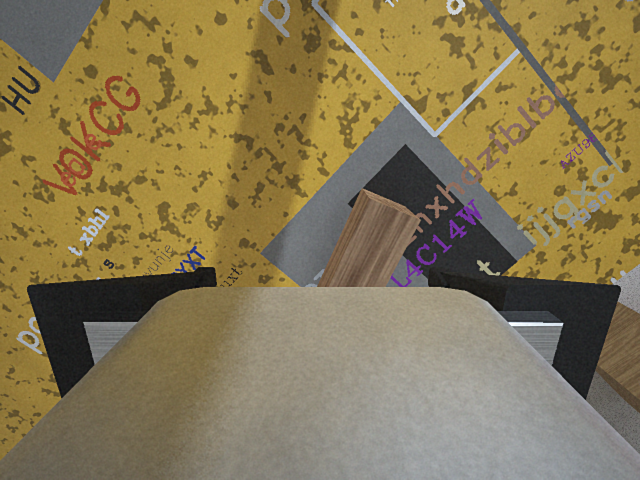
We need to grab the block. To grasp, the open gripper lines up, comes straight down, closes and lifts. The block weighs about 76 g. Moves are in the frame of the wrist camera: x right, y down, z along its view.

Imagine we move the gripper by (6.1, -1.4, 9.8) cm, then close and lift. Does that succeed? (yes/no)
no

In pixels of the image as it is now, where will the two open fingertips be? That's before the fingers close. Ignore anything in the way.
(351, 239) and (468, 239)
